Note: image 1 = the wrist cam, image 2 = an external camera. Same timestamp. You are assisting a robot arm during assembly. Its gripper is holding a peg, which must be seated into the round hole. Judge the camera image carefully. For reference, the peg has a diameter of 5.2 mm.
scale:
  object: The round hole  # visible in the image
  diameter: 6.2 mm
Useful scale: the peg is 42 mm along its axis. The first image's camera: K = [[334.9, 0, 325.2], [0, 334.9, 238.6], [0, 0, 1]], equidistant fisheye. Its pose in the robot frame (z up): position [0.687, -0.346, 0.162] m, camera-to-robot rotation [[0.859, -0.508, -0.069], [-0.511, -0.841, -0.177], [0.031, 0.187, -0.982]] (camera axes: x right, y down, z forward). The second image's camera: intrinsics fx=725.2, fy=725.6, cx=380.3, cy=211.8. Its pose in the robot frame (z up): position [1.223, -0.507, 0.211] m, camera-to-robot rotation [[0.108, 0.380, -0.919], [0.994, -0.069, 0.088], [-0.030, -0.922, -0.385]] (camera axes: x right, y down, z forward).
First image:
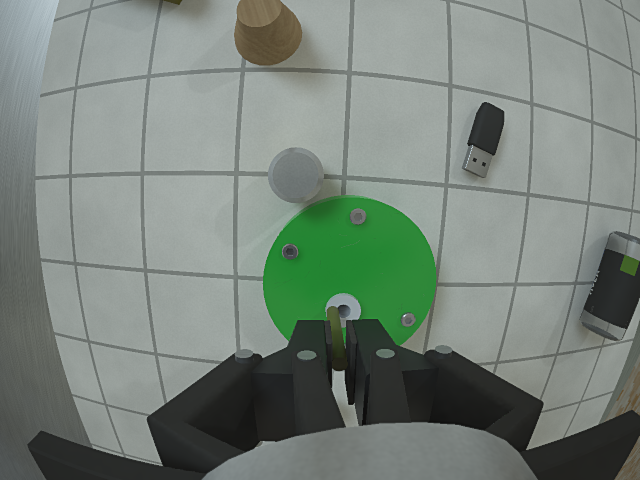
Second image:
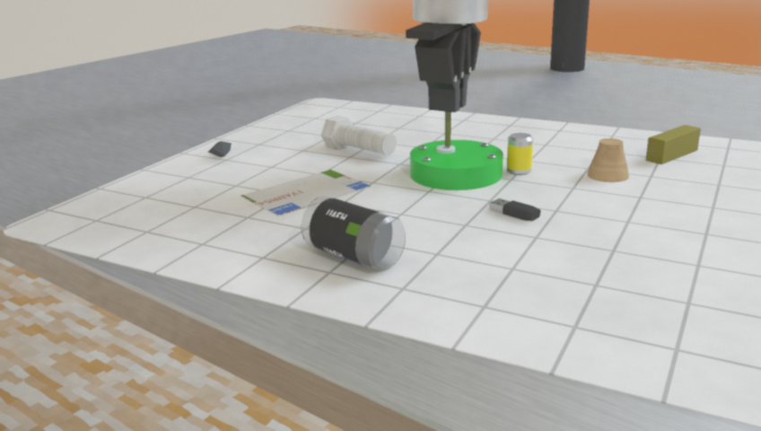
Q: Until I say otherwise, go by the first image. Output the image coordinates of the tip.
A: [332, 311]

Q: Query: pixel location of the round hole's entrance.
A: [343, 311]

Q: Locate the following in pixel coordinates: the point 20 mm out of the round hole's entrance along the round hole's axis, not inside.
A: [347, 332]

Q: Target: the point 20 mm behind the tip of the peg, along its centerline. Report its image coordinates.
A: [335, 332]

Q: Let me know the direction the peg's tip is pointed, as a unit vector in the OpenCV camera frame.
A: [-0.03, -0.19, 0.98]

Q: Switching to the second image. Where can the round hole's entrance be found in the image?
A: [445, 147]

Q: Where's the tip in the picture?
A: [447, 145]

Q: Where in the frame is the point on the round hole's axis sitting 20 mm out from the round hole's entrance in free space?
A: [445, 123]

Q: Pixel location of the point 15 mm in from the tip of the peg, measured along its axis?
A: [448, 128]

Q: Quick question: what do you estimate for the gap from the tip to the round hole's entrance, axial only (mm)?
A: 0

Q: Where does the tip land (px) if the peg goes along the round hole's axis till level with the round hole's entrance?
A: [447, 146]

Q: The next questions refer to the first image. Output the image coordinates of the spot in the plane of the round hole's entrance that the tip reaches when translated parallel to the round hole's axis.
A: [332, 311]

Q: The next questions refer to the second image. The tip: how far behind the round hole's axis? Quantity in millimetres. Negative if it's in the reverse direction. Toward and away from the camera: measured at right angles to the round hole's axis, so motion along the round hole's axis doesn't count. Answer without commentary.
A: 4

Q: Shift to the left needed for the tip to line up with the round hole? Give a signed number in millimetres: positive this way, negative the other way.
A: 2

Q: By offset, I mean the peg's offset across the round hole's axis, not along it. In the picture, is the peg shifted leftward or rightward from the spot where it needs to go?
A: It's shifted rightward.
